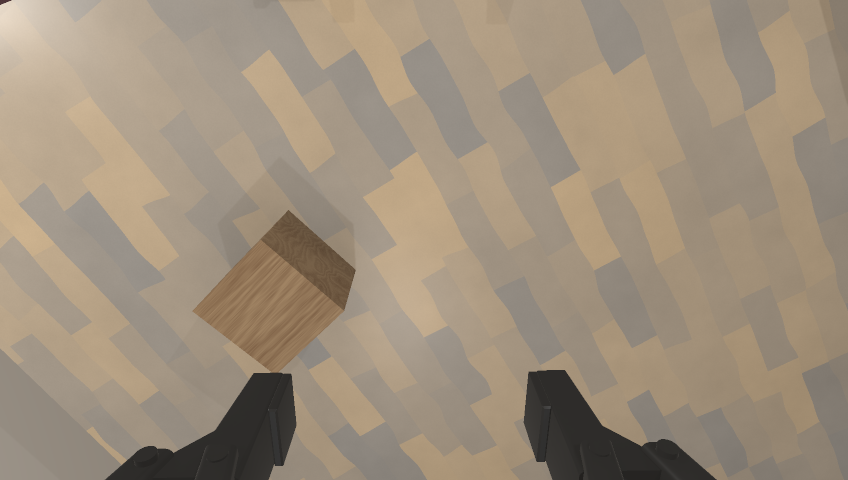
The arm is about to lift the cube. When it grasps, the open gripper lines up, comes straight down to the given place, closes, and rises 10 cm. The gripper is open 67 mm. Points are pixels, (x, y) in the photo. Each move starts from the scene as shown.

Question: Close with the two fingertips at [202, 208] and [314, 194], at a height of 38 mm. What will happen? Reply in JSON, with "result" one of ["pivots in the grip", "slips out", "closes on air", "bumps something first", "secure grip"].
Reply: {"result": "closes on air"}

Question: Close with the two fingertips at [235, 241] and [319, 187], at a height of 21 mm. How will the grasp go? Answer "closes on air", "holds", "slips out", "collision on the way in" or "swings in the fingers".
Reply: collision on the way in
